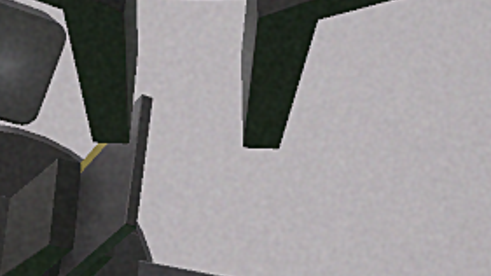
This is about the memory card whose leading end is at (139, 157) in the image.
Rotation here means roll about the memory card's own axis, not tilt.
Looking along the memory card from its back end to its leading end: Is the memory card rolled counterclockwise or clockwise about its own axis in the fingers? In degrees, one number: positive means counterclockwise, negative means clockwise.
4

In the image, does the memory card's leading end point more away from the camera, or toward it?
Toward

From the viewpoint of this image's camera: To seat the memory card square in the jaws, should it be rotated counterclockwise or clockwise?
Counterclockwise
